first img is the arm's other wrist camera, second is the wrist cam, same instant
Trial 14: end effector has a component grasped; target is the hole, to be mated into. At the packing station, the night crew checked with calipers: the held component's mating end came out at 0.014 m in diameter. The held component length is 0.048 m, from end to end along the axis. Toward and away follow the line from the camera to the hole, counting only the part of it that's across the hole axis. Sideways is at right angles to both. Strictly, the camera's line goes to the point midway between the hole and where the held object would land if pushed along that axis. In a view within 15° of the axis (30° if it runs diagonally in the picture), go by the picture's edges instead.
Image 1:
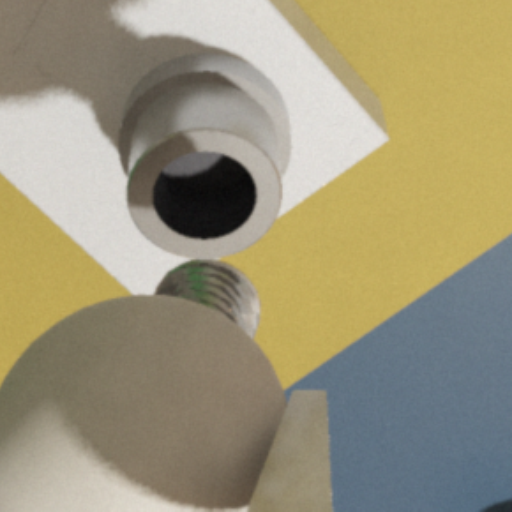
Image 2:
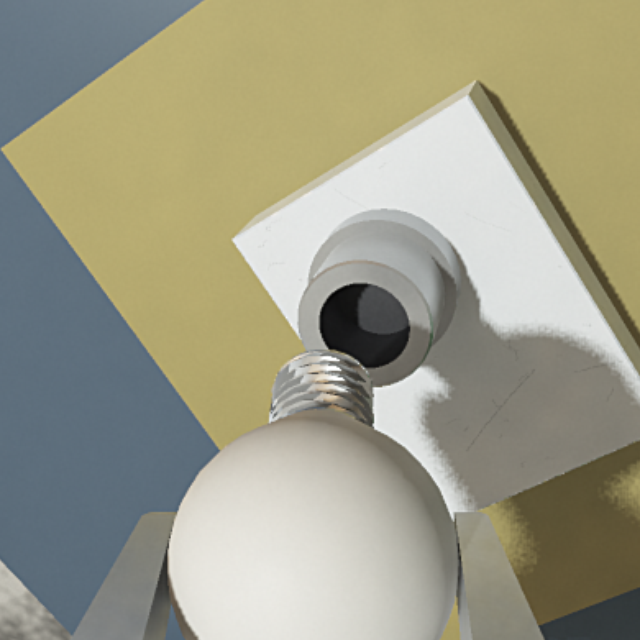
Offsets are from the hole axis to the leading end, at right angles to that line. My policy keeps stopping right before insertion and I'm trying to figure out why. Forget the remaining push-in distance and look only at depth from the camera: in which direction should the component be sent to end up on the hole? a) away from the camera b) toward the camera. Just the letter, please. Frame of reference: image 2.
a

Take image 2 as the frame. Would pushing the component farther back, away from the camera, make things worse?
No

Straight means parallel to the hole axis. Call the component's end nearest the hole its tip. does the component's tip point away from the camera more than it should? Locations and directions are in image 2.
no

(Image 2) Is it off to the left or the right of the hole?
left

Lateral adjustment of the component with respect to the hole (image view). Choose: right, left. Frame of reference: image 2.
Right

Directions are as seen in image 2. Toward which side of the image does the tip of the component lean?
Left

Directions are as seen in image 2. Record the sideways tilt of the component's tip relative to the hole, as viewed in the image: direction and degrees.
Left, 14°
